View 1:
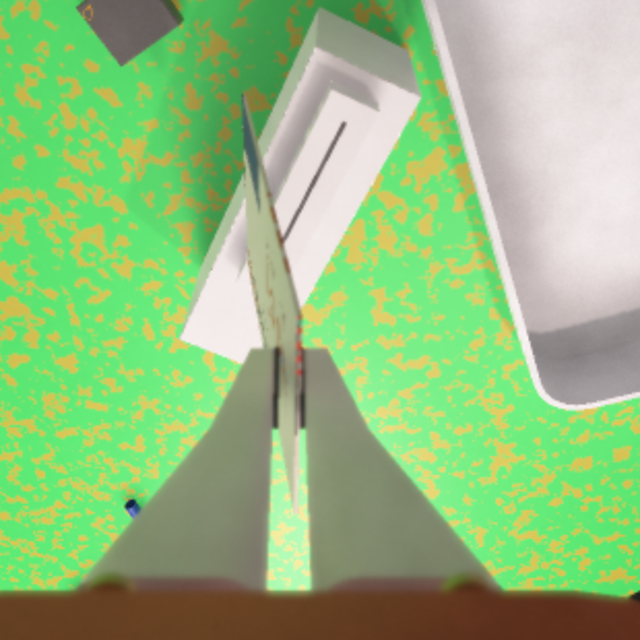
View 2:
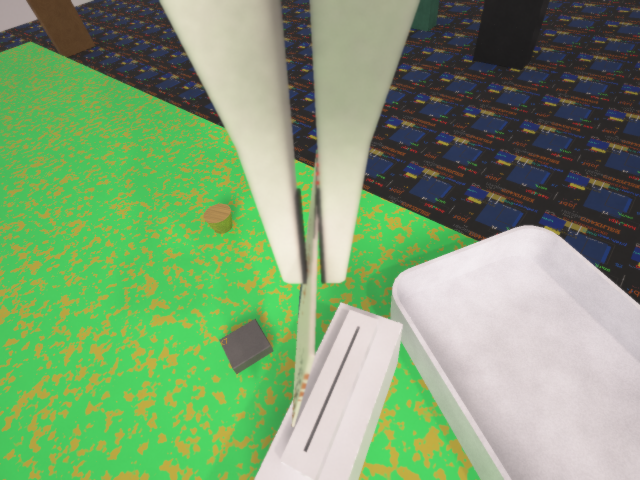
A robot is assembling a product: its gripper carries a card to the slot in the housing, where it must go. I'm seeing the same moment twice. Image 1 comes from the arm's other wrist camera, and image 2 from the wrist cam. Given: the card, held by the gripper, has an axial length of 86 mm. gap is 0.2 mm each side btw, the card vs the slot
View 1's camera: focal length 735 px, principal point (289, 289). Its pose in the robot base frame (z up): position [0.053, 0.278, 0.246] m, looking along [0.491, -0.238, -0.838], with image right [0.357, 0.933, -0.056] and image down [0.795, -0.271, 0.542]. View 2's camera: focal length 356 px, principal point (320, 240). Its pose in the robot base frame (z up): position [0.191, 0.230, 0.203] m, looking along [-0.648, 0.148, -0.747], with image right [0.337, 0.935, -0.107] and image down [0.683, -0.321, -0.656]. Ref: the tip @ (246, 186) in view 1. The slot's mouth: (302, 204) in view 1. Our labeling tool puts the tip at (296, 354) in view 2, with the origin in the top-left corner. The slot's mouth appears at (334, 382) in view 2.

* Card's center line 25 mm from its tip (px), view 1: (257, 239)
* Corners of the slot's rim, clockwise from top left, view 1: (341, 124), (345, 126), (268, 274), (264, 272)
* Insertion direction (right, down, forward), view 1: [0.06, -0.54, 0.84]
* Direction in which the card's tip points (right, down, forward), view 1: [-0.15, -0.62, 0.77]
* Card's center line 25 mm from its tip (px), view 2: (300, 332)
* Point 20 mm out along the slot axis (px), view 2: (330, 363)
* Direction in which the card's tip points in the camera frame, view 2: [-0.10, 0.57, 0.81]
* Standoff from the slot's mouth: 8 mm
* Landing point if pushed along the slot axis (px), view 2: (299, 362)
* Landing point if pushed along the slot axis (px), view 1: (249, 174)

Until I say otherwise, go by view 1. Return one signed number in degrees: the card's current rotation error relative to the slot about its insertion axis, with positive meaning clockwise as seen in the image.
-24

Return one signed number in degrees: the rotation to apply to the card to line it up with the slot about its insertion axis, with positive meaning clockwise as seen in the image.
24

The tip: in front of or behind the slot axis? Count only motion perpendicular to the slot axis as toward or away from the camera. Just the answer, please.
In front

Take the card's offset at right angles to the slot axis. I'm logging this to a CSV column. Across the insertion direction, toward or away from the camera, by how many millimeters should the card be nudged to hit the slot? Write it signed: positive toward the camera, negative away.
-6

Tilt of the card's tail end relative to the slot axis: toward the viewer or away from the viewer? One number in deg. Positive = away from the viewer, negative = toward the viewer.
+4

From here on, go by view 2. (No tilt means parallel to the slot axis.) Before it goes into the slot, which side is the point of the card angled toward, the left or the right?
It's angled toward the left.

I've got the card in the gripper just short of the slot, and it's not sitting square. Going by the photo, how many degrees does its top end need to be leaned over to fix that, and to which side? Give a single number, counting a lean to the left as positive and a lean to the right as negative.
10°
